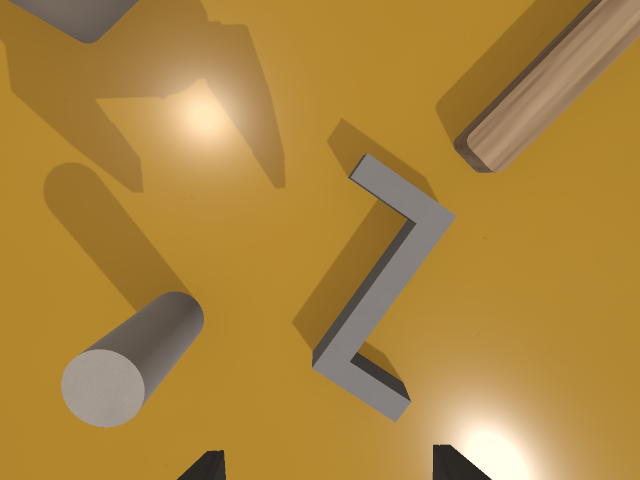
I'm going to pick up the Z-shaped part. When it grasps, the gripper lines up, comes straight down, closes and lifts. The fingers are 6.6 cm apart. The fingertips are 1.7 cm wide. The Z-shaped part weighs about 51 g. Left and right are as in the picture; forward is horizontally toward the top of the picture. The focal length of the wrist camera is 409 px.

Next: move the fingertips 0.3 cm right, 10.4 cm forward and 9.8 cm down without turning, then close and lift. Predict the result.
It slips out as the fingers close.
